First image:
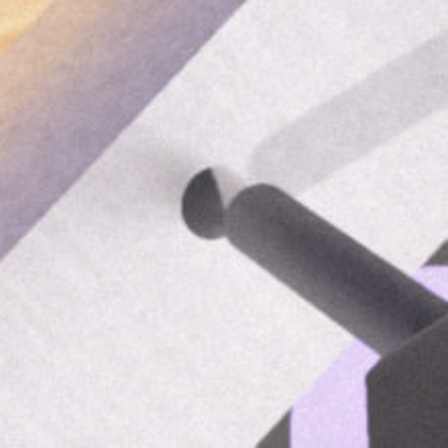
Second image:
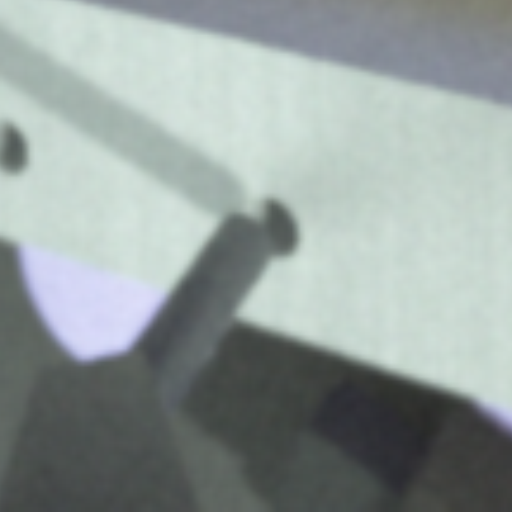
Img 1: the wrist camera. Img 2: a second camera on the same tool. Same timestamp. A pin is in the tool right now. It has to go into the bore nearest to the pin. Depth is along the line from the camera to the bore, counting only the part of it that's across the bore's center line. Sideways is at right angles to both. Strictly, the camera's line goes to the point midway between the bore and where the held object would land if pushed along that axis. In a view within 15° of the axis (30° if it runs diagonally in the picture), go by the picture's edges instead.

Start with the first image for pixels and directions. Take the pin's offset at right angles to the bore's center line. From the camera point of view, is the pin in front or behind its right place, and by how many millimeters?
Behind, 0.6 mm
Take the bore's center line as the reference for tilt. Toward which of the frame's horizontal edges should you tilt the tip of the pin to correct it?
Toward the bottom edge
